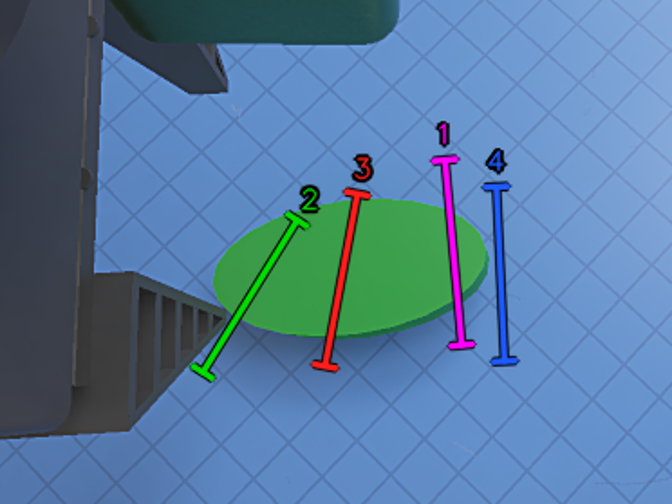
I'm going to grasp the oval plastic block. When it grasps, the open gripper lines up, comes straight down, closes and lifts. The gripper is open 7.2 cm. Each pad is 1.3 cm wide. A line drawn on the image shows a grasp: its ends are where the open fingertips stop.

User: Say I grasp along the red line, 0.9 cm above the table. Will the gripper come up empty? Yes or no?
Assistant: No
